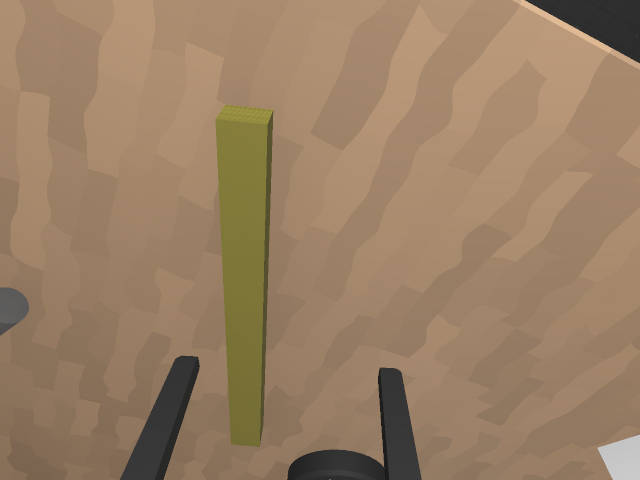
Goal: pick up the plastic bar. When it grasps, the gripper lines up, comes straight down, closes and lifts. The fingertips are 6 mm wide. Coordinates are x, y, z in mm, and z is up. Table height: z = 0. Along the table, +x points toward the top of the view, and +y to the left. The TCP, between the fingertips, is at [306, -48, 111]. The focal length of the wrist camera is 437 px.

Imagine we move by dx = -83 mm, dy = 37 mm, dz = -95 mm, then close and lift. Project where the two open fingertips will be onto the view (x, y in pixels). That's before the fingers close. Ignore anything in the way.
[203, 322] and [297, 328]

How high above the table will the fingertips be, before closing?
15 mm

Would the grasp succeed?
Yes
